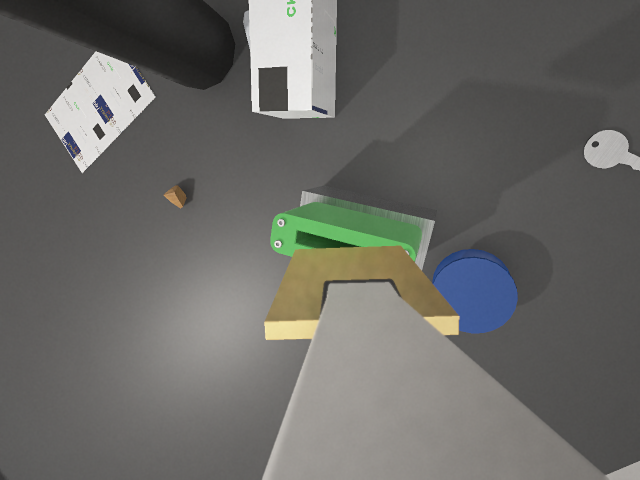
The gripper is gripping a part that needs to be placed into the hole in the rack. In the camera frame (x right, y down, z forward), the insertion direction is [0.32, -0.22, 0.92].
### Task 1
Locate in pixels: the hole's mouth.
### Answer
(341, 248)

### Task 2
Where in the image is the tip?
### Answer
(347, 252)

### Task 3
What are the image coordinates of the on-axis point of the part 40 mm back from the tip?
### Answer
(352, 277)

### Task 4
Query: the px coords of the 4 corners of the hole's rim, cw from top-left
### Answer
(297, 230), (392, 255), (389, 268), (295, 243)

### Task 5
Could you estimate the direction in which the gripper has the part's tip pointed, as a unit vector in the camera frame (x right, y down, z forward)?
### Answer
[0.03, -0.21, 0.98]

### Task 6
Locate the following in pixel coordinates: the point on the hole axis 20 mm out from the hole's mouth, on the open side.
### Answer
(331, 258)

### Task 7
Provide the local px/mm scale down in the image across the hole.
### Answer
1.8

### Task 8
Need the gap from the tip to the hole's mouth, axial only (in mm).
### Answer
16 mm

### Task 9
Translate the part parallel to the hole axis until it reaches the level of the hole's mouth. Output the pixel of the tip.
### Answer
(355, 245)

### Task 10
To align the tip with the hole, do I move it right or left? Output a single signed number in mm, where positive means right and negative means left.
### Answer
-8

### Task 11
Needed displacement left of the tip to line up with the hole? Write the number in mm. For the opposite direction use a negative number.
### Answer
+8

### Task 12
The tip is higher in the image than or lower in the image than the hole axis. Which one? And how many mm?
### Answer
higher, 3 mm

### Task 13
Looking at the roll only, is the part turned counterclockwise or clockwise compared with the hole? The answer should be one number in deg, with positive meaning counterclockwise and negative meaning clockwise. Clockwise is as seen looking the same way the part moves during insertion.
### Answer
+13

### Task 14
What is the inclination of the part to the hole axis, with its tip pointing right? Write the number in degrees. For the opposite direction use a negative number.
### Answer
-17

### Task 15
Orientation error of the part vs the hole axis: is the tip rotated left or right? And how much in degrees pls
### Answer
left, 17°
